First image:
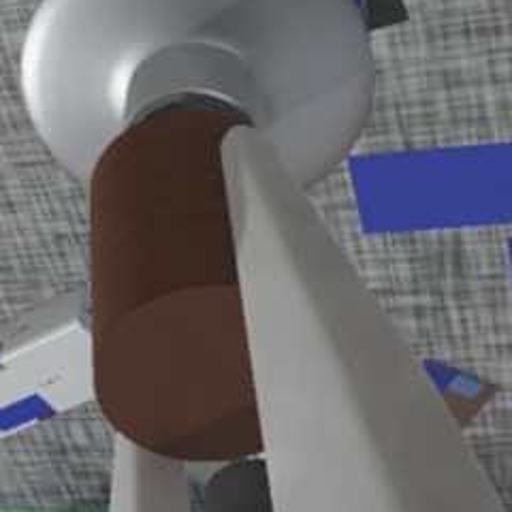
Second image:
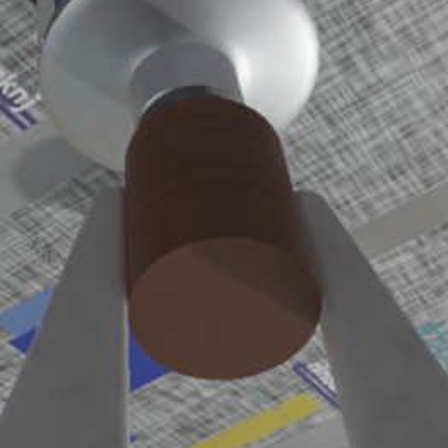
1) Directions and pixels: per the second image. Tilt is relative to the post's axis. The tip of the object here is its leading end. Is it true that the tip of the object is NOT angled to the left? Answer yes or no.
yes
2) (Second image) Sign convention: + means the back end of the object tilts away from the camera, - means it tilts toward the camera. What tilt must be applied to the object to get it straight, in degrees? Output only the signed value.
+6
